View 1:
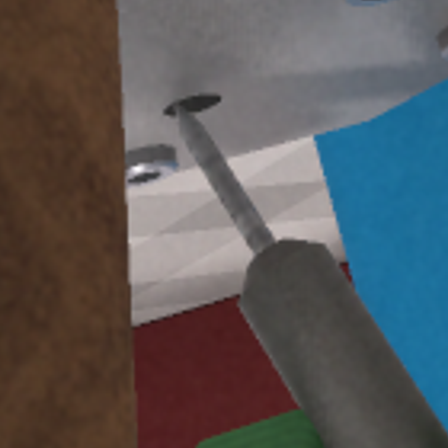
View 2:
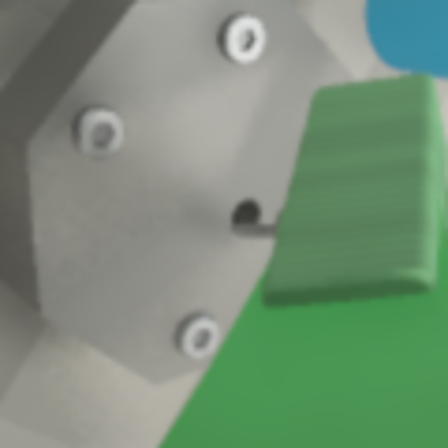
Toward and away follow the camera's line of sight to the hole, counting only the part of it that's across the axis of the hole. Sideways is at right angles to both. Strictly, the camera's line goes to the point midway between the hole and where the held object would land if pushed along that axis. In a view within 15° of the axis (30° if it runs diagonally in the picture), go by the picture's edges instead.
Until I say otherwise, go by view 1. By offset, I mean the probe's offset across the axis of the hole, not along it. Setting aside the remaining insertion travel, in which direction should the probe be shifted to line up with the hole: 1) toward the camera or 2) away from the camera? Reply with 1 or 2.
2

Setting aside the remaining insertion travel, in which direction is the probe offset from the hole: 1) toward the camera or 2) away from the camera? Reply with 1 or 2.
1

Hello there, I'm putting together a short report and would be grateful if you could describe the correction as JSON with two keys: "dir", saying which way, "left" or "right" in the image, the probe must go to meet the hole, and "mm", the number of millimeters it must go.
{"dir": "right", "mm": 1.4}

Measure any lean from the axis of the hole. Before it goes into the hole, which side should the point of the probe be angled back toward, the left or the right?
It should be angled back toward the right.

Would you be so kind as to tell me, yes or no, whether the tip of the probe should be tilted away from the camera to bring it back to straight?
No

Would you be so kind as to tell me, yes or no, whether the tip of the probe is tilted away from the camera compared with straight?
Yes
